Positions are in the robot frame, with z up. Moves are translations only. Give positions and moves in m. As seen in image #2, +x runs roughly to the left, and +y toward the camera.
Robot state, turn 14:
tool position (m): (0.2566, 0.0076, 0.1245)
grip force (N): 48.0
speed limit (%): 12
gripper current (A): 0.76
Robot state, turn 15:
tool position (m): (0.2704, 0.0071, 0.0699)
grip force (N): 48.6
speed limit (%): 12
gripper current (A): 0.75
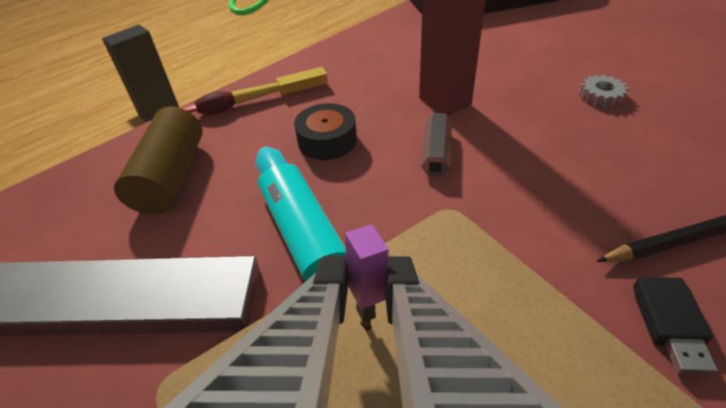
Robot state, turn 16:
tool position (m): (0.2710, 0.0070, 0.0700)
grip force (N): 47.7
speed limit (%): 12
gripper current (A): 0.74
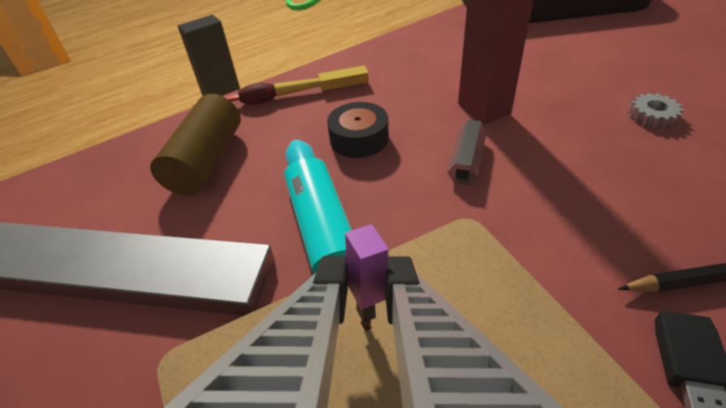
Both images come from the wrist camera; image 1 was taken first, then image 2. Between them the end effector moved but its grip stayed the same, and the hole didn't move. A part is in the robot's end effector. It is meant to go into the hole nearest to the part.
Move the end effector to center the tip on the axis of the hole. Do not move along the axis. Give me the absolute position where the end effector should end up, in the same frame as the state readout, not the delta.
(0.2710, 0.0070, 0.0700)

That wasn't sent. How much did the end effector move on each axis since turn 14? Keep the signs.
(0.0144, -0.0006, -0.0545)
